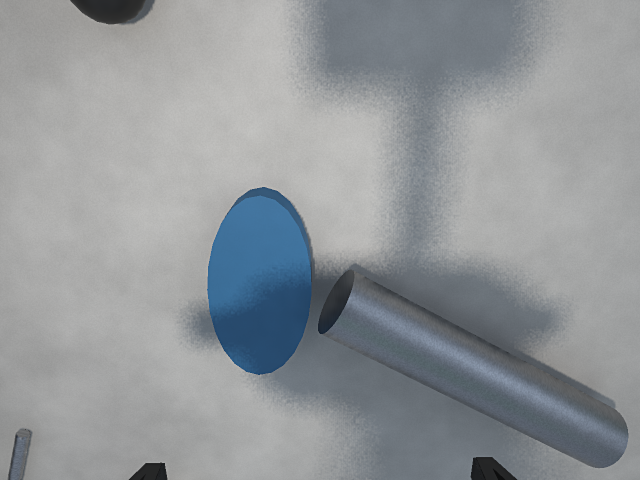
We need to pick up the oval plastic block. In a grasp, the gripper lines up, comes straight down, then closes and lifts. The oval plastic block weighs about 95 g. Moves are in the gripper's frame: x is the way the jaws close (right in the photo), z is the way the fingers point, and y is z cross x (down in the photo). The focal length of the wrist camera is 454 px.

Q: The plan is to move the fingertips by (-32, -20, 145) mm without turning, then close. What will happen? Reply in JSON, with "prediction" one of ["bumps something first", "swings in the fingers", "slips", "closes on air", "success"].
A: {"prediction": "success"}

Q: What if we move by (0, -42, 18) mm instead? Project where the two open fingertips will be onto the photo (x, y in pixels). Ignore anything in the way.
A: (166, 314) and (466, 310)

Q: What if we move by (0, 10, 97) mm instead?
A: (227, 325) and (406, 322)

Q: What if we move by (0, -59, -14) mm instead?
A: (112, 322) and (520, 315)
